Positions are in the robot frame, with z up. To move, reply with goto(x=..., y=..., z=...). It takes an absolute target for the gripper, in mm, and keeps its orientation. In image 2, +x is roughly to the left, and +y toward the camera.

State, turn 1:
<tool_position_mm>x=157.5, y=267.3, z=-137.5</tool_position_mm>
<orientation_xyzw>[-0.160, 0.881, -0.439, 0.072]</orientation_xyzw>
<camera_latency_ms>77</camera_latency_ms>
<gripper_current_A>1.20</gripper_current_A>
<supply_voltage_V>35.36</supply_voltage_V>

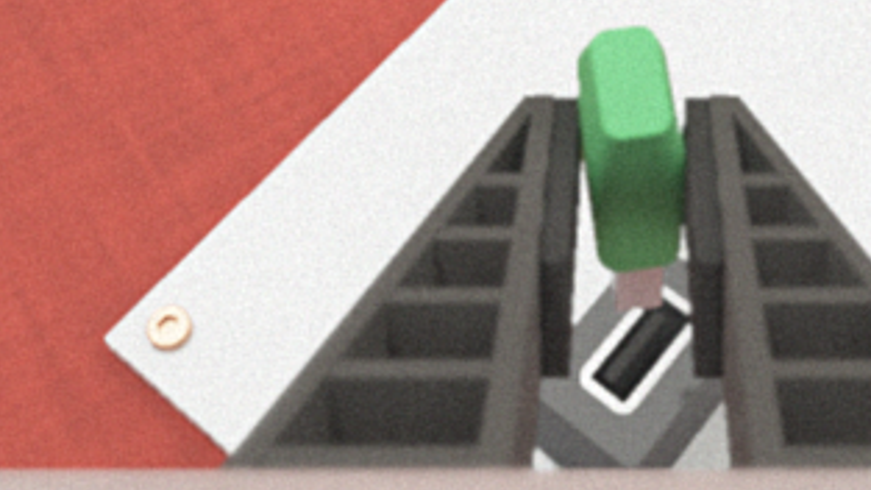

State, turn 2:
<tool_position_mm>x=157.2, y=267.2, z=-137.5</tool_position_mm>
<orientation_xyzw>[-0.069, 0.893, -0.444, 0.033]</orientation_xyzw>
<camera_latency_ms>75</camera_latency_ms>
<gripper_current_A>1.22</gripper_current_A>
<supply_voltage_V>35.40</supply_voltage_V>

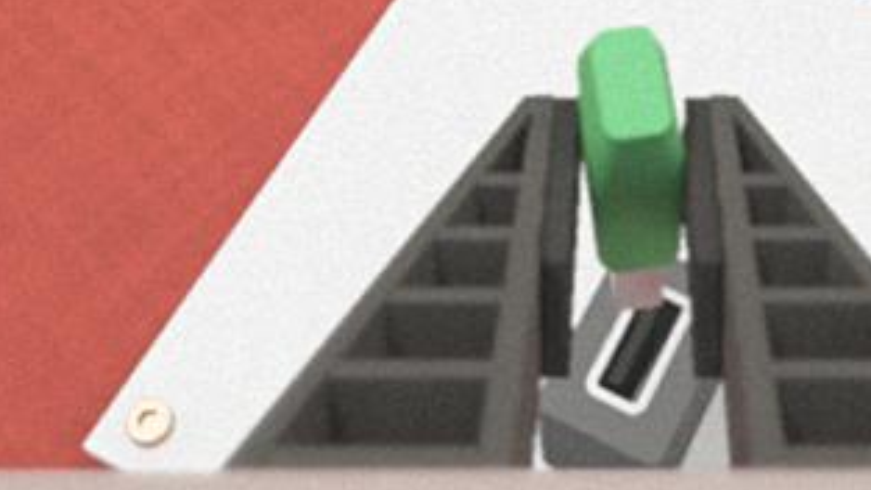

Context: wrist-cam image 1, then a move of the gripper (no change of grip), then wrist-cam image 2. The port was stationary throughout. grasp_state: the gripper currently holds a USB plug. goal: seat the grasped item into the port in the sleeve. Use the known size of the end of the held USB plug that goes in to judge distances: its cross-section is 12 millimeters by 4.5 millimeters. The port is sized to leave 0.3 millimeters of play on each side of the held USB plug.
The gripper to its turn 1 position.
goto(x=157.5, y=267.3, z=-137.5)
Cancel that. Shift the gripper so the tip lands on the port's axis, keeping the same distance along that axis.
goto(x=156.4, y=264.8, z=-137.5)
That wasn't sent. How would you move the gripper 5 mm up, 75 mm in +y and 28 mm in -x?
goto(x=129.2, y=342.2, z=-132.5)
